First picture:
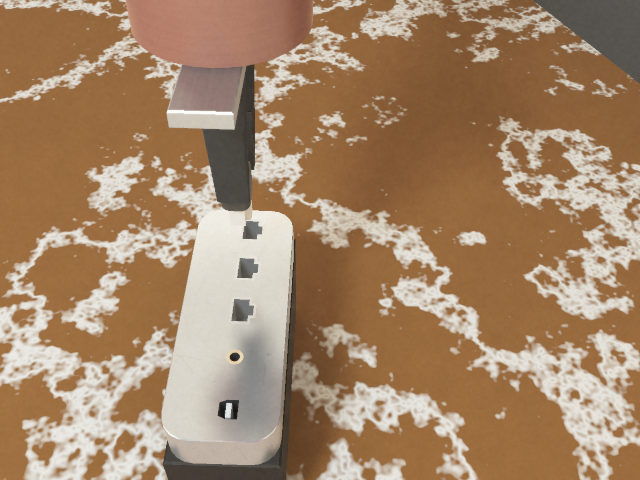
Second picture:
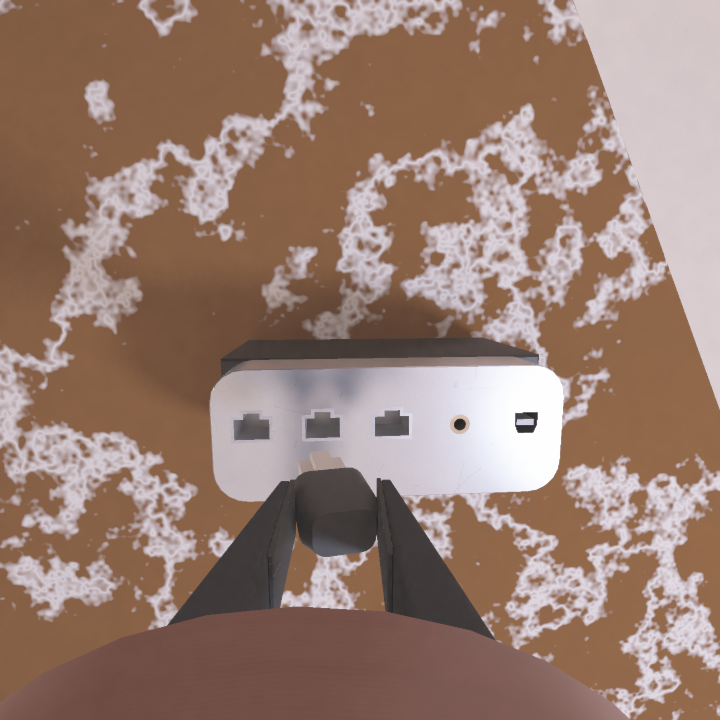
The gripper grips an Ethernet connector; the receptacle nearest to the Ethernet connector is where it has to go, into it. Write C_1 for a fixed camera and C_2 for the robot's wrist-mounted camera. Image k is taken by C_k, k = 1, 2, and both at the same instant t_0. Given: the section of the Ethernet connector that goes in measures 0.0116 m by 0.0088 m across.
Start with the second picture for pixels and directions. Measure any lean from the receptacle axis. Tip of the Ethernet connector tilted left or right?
Left
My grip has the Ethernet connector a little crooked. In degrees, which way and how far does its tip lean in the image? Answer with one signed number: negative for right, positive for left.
9°
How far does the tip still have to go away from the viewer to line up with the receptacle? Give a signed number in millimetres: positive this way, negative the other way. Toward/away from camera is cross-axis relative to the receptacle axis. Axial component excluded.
-1
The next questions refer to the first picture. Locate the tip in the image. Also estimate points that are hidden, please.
(239,215)
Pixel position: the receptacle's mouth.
(245,268)
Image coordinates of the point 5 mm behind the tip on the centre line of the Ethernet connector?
(238,208)
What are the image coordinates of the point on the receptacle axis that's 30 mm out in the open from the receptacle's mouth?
(242,225)
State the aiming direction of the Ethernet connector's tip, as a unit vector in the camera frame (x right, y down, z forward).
[-0.03, 0.54, 0.84]
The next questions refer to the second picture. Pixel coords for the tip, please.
(319,469)
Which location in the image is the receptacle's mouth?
(322,427)
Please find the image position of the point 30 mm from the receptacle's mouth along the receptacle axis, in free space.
(322,459)
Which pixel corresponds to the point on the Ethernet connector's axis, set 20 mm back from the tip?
(332,501)
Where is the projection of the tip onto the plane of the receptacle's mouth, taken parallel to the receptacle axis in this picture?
(320,430)
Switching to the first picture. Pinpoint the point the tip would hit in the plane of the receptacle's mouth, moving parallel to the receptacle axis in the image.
(244,266)
